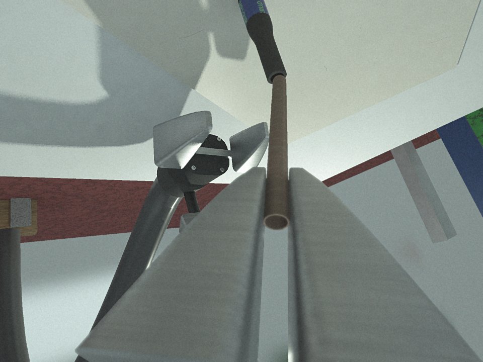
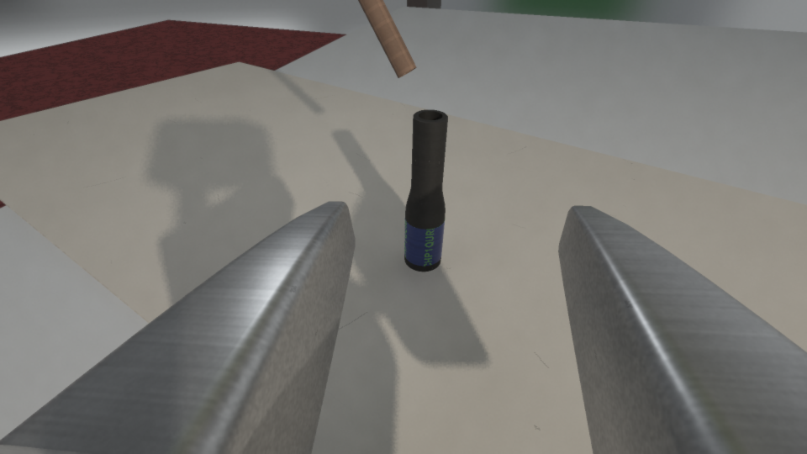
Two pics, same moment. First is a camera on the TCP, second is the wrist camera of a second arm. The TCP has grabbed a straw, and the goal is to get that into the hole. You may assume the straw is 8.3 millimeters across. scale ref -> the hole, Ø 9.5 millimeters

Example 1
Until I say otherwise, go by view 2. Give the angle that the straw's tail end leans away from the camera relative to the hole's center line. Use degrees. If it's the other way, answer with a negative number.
19
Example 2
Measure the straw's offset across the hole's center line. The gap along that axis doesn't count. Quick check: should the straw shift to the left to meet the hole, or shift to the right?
It should shift to the right.
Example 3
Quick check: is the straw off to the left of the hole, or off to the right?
It's off to the left.
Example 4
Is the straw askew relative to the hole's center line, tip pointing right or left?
Right
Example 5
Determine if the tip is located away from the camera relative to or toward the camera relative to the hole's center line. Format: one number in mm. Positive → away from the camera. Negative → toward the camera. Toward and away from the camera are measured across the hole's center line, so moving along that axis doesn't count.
9.9
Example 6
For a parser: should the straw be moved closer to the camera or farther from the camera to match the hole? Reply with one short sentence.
It should be moved closer to the camera.
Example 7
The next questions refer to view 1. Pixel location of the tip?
(279,81)
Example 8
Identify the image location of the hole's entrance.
(277,77)
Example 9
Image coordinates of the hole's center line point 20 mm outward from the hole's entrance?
(285,102)
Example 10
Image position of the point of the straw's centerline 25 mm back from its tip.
(279,100)
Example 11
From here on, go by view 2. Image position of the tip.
(407,72)
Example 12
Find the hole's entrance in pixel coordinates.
(430,115)
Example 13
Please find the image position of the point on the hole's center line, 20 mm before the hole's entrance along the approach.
(433,62)
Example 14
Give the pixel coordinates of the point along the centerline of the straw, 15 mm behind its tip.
(388,36)
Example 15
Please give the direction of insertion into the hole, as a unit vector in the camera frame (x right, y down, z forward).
[-0.02, 0.80, 0.59]
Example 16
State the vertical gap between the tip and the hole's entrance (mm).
13.2
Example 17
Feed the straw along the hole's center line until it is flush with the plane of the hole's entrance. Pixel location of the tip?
(406,105)
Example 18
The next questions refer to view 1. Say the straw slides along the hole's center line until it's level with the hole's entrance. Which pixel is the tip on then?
(273,64)
